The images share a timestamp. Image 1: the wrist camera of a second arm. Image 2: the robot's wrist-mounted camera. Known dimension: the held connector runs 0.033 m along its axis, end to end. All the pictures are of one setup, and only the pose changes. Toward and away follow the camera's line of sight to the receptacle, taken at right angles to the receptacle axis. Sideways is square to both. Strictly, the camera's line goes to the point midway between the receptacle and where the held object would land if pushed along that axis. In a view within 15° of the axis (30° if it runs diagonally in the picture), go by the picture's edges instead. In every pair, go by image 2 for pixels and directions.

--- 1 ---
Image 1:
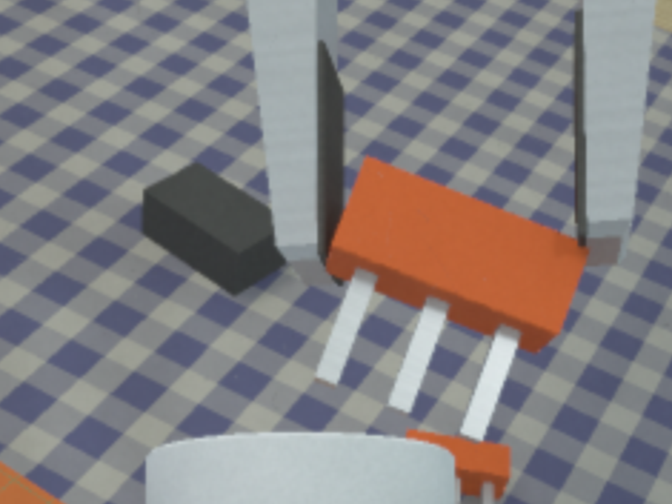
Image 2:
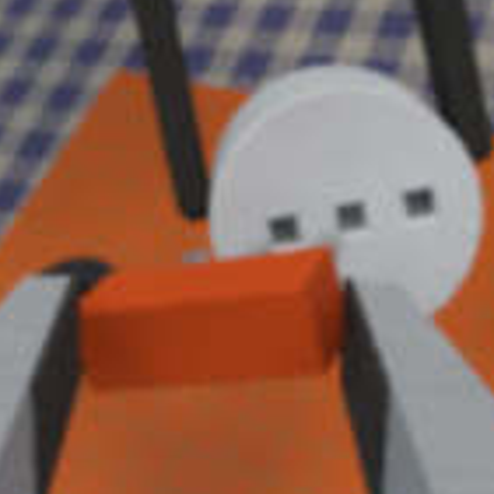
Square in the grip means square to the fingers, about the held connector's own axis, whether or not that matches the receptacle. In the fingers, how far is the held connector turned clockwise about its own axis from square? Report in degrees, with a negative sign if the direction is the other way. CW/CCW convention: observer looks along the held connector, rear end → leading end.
-17
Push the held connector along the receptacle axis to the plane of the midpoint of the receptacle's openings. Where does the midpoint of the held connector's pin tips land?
(261,238)

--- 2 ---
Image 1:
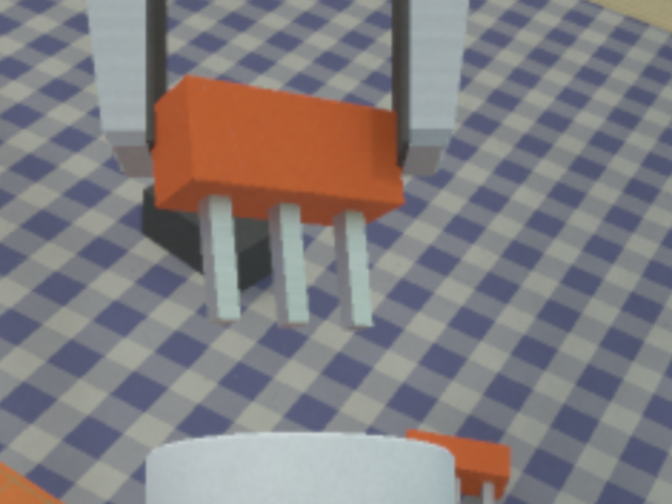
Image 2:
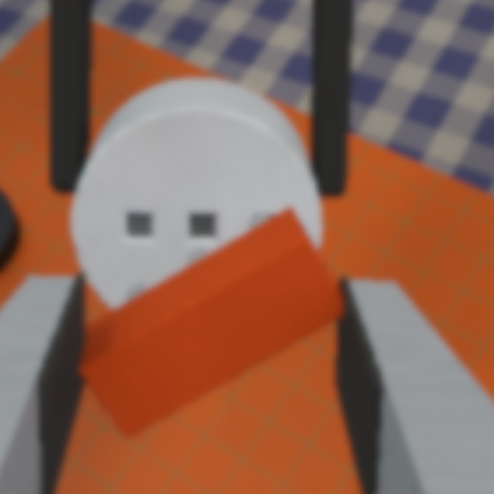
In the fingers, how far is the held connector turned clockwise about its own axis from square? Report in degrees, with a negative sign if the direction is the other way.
-31
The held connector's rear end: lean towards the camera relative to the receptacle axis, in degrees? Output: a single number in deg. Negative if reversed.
3
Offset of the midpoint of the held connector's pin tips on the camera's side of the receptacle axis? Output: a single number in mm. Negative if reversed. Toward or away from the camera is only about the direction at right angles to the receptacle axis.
2
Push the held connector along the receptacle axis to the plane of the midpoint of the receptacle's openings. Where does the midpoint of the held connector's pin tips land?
(202,217)

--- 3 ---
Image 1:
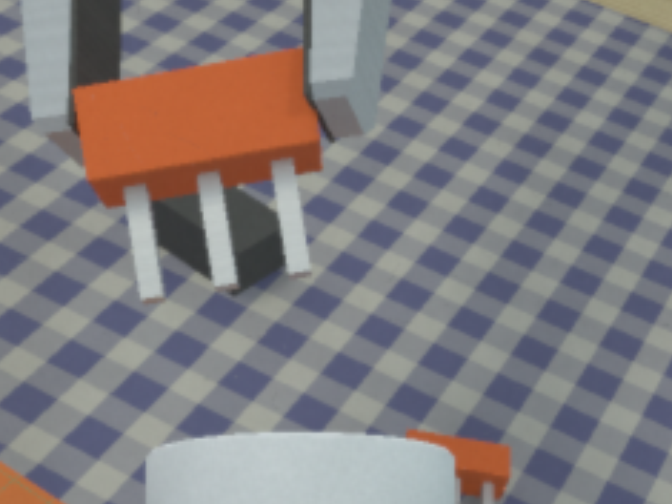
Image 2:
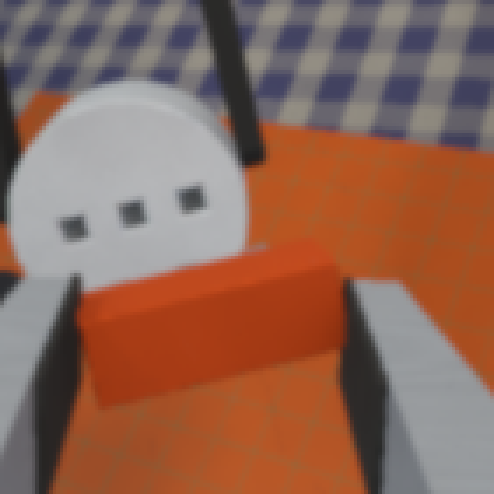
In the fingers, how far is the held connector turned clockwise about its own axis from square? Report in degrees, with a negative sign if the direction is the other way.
-13
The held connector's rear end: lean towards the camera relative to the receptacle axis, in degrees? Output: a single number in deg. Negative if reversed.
6
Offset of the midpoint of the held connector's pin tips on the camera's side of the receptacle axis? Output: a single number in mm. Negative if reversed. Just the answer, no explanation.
0
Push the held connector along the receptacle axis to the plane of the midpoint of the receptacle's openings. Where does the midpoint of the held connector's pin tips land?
(192,226)

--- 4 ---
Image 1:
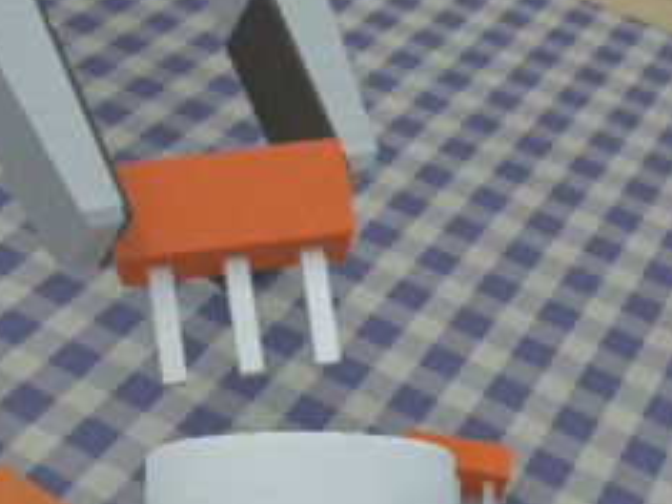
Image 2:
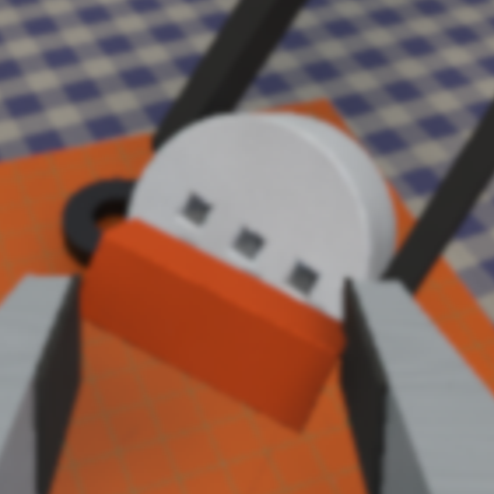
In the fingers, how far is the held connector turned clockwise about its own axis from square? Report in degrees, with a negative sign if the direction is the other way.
23
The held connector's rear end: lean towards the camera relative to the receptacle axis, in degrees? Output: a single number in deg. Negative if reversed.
6
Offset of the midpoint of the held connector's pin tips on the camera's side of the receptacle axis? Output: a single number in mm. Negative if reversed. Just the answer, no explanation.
3
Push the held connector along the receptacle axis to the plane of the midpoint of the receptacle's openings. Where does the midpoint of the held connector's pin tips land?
(273,269)

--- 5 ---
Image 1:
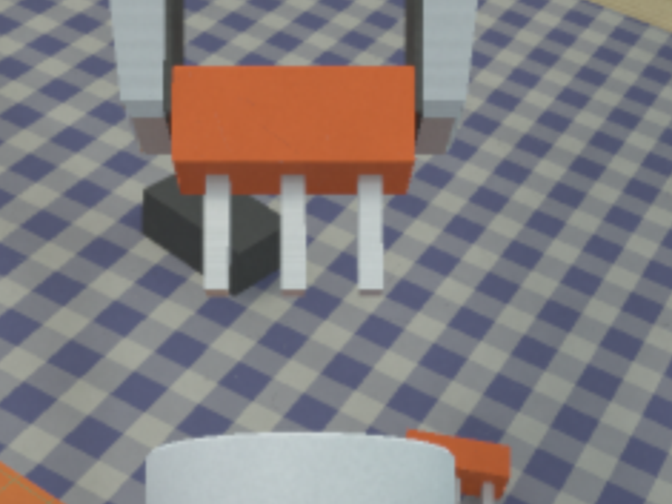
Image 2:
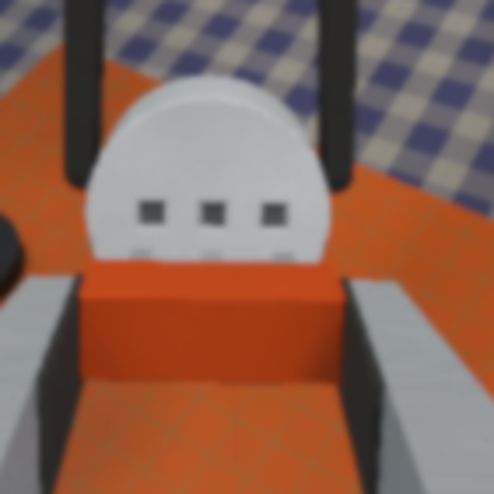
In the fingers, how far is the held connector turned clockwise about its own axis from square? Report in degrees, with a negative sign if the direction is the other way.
0
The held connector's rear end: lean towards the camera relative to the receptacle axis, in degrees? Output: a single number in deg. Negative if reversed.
0
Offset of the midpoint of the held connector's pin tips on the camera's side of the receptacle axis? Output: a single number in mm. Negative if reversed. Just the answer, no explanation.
0
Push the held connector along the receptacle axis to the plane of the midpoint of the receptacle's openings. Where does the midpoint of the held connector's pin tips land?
(213,215)

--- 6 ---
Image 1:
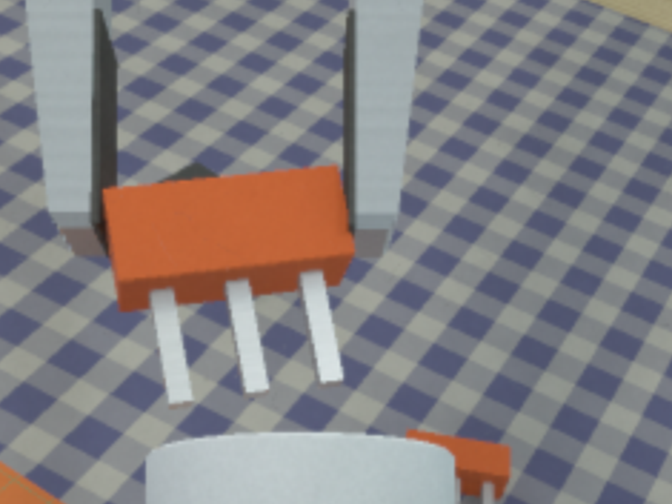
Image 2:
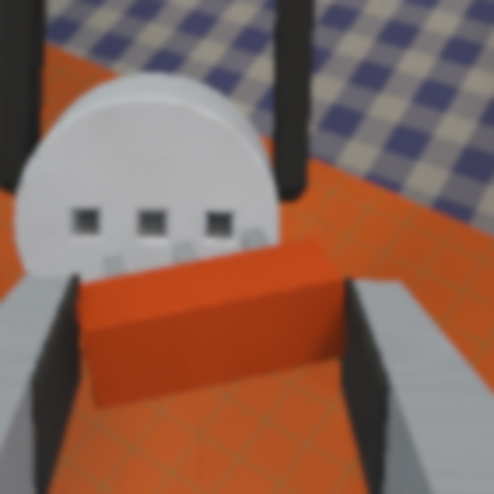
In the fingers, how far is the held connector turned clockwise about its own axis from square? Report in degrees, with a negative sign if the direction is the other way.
-8
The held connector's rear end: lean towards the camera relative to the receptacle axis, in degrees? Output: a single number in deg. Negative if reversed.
-2
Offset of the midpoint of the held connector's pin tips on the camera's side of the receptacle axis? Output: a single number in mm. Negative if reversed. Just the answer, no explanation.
-1
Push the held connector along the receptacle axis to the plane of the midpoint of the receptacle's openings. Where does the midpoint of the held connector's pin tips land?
(185,233)
